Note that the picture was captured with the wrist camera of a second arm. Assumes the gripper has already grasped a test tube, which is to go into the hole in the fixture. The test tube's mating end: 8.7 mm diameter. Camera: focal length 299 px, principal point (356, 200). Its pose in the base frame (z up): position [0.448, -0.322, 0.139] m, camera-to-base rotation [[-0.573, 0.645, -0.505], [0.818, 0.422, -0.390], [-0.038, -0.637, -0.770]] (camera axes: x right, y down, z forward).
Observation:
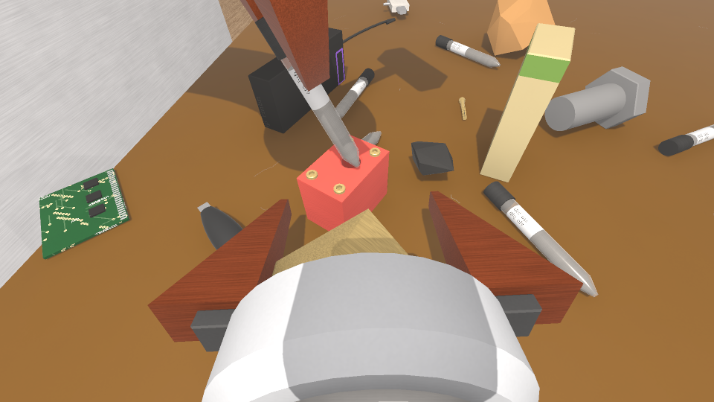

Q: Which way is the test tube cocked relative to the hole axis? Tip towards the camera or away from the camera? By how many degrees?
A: 10.1° towards
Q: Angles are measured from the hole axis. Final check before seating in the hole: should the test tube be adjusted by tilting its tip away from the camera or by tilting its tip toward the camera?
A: It should be adjusted by tilting its tip 10.1° away from the camera.
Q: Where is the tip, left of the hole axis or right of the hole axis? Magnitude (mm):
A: 3.2 mm right
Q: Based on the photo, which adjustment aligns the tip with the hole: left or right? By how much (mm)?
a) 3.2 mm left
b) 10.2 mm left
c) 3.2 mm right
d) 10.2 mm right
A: a
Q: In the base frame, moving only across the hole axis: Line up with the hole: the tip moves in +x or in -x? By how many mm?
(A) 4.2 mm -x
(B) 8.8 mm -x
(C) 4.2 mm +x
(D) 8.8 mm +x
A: A
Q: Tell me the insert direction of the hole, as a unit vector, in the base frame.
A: [0.00, 0.00, -1.00]
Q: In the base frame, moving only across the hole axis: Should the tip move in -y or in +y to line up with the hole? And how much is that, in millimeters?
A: 7.3 mm -y
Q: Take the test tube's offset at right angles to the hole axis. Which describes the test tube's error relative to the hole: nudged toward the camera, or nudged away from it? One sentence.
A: It's nudged toward the camera.
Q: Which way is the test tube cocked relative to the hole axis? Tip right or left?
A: right
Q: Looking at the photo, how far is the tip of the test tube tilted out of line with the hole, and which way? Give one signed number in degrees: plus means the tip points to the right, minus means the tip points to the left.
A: 23.8°
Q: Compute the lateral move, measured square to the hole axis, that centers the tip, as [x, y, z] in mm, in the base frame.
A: [-4.2, -7.3, 0.0]
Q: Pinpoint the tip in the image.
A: (357, 166)
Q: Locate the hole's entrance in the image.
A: (351, 160)
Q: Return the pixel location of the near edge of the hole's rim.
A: (351, 167)
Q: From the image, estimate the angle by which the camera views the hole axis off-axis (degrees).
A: 47.5
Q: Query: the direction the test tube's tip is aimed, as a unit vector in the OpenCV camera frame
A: [0.44, 0.67, 0.59]
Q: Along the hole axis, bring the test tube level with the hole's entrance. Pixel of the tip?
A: (357, 170)
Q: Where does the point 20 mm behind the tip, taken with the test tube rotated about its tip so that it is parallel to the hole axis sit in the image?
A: (356, 132)
